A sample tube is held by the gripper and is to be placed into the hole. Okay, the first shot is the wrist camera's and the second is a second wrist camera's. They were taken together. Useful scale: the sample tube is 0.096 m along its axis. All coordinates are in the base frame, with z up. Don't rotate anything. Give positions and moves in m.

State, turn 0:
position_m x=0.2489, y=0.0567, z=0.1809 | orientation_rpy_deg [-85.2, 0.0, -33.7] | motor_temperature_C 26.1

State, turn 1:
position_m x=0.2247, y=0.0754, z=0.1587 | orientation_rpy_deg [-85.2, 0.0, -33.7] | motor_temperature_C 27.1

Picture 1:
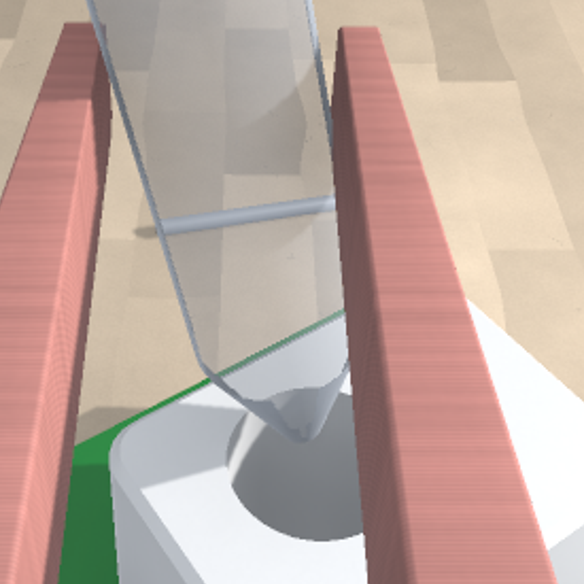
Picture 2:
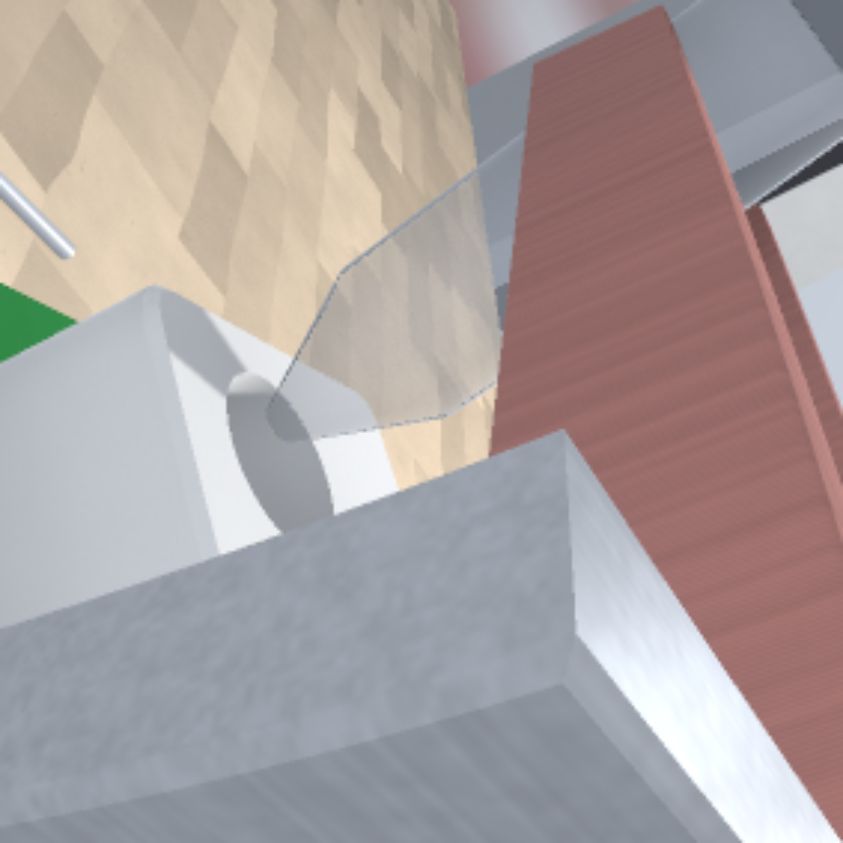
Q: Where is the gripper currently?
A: x=0.2247, y=0.0754, z=0.1587
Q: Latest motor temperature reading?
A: 27.1 C
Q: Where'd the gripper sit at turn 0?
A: x=0.2489, y=0.0567, z=0.1809
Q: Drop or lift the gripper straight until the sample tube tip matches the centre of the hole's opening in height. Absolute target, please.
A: x=0.2247, y=0.0754, z=0.1580
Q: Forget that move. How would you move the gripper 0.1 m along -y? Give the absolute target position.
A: x=0.2247, y=-0.0246, z=0.1587
